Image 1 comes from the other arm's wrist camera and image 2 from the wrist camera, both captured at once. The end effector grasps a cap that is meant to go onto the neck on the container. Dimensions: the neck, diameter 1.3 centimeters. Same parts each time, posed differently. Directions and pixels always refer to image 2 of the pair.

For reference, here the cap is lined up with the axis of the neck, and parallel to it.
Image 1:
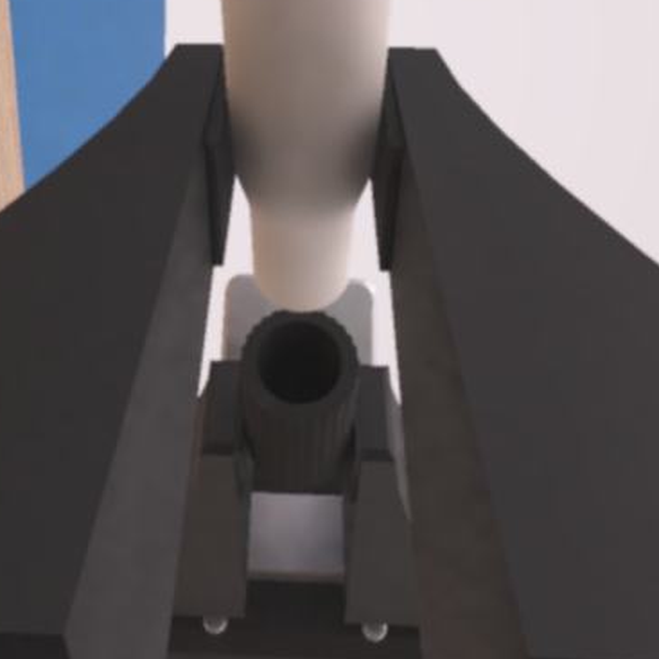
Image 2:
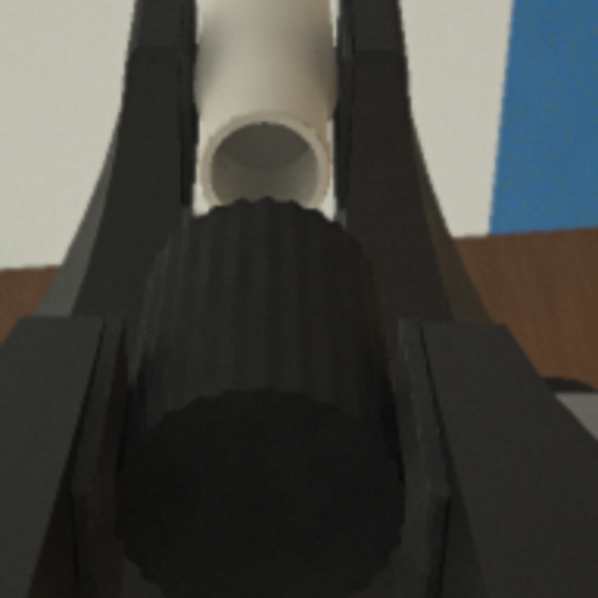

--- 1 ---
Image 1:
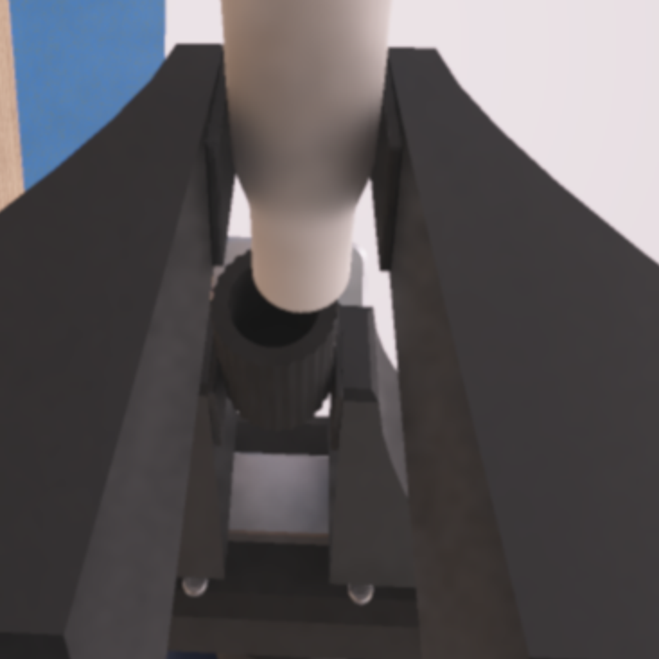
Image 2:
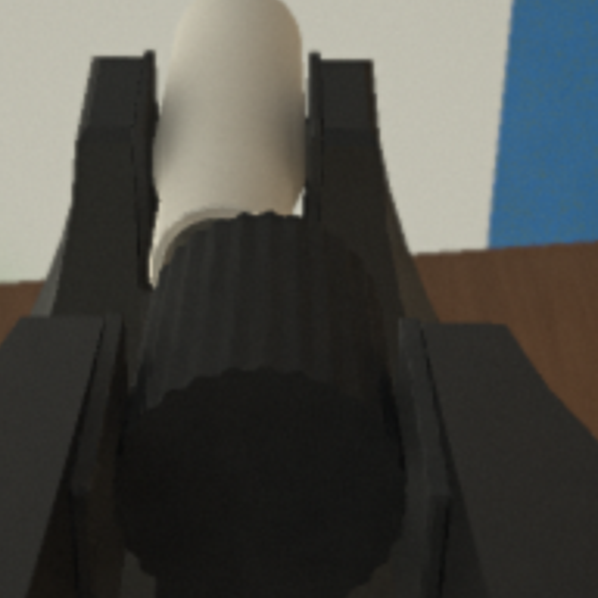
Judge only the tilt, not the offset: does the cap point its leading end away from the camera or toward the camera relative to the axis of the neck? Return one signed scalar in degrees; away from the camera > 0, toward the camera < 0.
5
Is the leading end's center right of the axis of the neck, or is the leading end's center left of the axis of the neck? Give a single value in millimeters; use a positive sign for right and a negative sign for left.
3.8
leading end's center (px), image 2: x=264, y=320
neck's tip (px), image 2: x=221, y=271

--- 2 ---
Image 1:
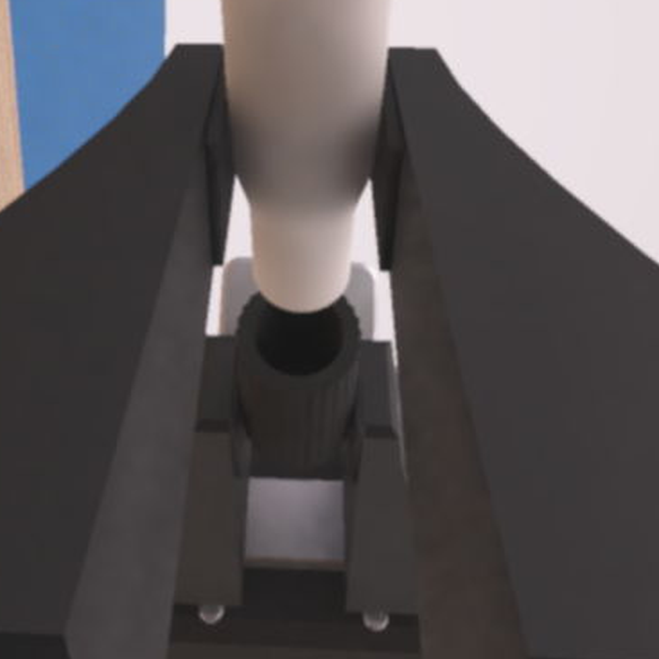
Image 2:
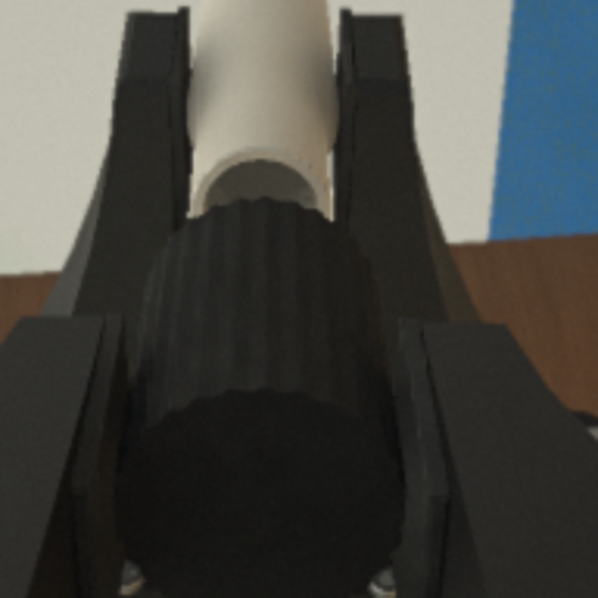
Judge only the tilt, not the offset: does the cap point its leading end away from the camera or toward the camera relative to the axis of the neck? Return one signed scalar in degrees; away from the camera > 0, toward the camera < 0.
0
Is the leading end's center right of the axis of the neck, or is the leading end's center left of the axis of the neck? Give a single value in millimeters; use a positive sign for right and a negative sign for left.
0.2
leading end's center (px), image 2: x=261, y=303
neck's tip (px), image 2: x=260, y=213

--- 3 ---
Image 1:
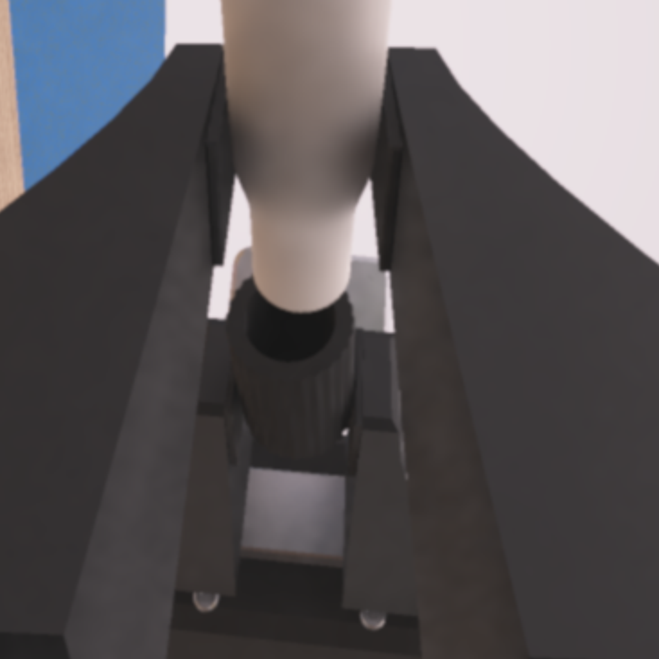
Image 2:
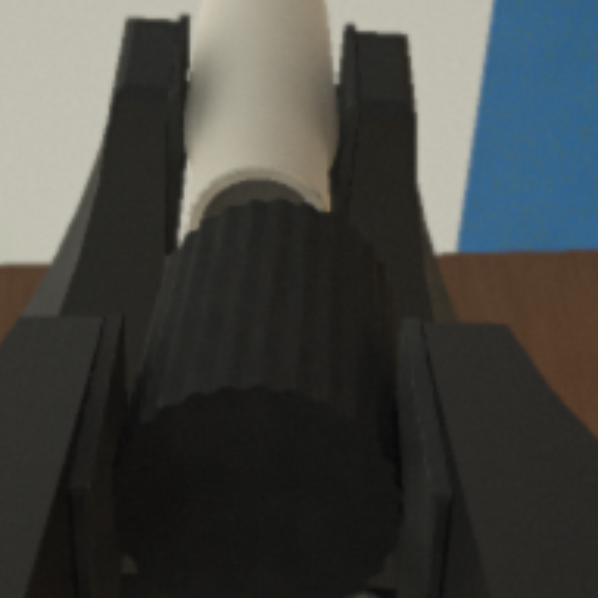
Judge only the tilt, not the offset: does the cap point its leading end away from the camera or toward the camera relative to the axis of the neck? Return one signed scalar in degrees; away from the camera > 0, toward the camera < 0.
1
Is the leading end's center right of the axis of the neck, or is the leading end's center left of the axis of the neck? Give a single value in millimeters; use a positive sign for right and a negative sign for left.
1.5
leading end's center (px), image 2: x=275, y=305
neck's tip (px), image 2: x=258, y=234

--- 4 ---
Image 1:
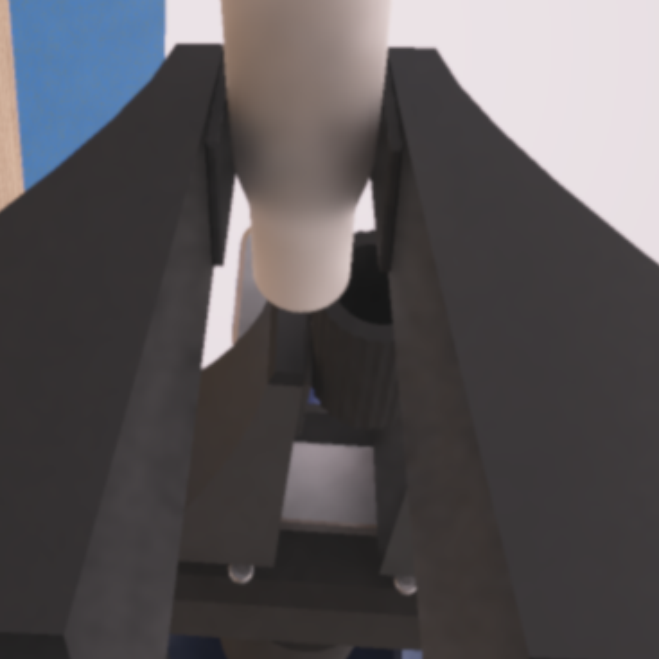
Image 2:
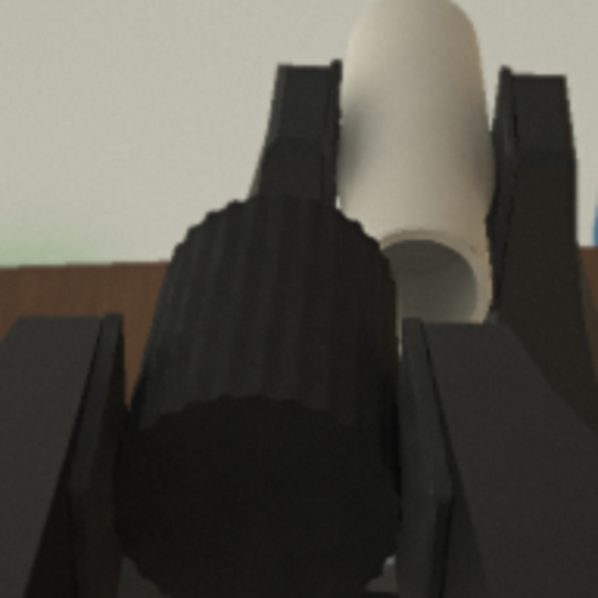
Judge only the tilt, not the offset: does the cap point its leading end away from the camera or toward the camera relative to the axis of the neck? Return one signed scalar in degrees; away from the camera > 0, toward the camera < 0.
-1
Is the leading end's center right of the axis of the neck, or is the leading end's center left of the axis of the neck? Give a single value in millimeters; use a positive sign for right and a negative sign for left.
-11.4
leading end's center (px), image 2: x=279, y=298
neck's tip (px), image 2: x=416, y=293
